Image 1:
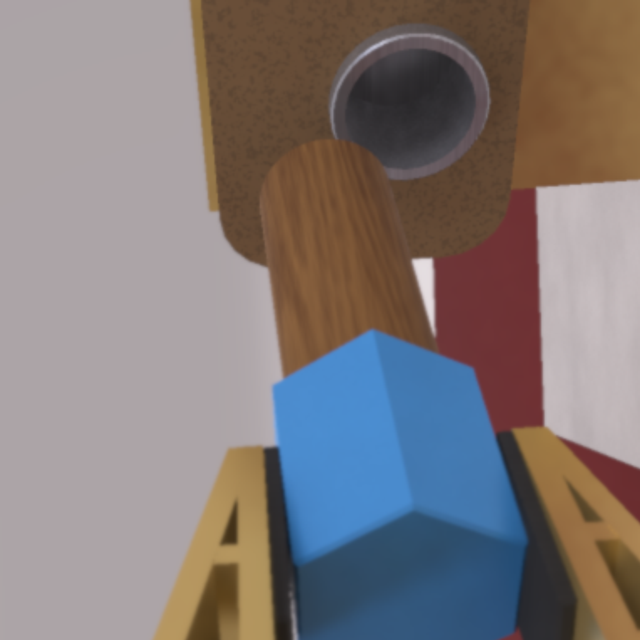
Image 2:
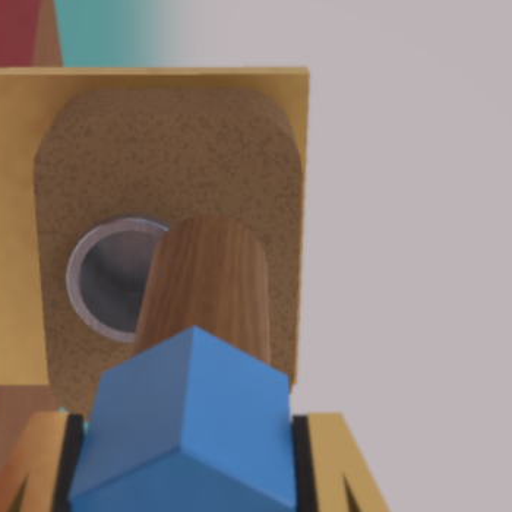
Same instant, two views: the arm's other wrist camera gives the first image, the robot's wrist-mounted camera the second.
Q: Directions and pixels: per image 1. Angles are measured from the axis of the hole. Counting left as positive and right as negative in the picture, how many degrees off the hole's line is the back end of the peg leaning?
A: -2°
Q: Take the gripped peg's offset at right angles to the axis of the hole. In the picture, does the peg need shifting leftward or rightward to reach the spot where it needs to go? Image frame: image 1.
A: It needs shifting rightward.
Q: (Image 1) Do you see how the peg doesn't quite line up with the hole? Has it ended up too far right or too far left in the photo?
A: It's ended up too far left.
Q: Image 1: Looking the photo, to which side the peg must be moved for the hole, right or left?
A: Right
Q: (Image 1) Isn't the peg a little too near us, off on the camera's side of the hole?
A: No
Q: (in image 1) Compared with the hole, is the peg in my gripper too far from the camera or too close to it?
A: It's too far from the camera.
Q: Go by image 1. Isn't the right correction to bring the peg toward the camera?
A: Yes
